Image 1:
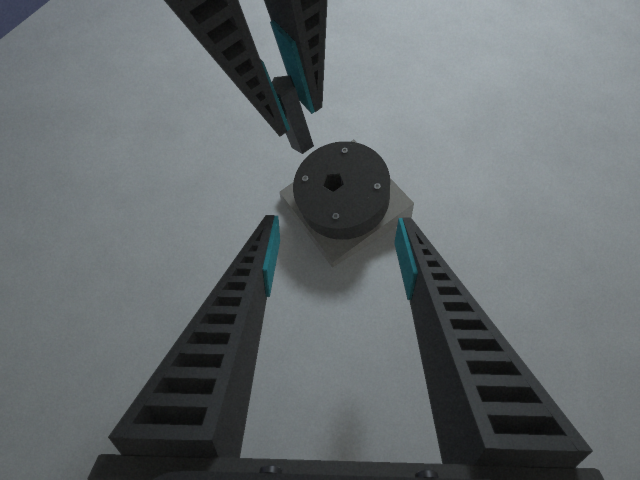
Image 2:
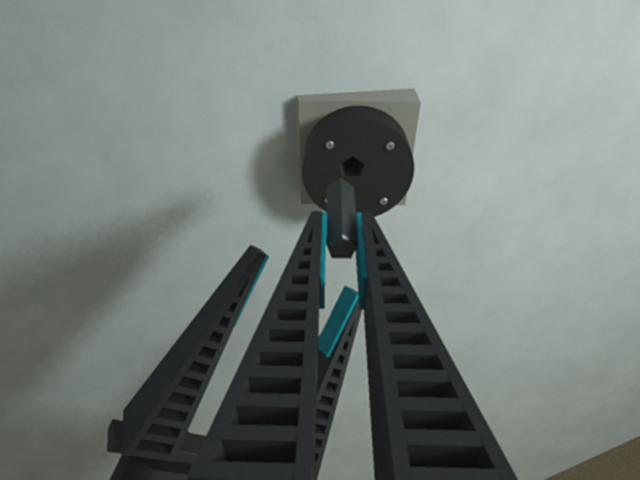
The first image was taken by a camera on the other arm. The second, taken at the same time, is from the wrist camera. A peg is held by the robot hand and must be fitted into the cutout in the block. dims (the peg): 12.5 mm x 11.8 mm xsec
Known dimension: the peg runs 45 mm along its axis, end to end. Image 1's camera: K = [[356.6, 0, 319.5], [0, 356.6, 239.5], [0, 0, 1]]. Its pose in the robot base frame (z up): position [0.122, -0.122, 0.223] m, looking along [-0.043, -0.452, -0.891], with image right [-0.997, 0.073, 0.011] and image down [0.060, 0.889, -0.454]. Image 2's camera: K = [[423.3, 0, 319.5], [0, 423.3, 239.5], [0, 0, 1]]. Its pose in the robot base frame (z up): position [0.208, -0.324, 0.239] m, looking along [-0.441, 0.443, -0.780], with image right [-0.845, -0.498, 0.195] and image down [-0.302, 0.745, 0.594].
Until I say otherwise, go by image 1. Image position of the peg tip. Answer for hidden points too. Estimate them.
(303, 144)
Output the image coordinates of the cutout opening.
(333, 182)
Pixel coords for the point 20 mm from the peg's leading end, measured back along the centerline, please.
(294, 121)
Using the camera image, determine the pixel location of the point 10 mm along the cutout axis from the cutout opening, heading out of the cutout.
(330, 174)
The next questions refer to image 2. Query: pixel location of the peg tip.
(340, 189)
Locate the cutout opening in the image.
(352, 167)
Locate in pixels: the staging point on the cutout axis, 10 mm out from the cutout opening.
(352, 176)
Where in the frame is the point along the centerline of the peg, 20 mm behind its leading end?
(340, 213)
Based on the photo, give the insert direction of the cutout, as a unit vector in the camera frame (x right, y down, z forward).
[0.02, -0.60, 0.80]
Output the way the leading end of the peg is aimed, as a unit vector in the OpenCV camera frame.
[0.02, -0.60, 0.80]
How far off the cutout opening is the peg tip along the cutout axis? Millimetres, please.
39.0 mm
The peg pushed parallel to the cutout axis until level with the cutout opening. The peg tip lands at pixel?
(339, 152)
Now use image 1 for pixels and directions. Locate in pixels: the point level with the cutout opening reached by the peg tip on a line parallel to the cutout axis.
(315, 179)
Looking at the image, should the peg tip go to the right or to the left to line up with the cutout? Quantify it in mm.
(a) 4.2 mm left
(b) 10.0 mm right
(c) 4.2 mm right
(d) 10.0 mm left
b
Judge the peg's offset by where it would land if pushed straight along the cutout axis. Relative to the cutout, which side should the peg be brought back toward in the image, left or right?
Right
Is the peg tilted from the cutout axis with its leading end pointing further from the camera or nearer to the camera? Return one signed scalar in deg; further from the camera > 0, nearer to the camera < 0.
0.0
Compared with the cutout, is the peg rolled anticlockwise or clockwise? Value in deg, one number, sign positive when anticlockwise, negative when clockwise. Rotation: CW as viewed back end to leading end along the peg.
0.0
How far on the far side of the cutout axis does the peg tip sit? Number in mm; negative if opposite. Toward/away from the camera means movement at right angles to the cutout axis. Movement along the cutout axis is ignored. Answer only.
+6.0
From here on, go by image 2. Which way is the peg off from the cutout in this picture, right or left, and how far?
Left, 6.6 mm
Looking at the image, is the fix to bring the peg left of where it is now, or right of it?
The fix is to bring it right.
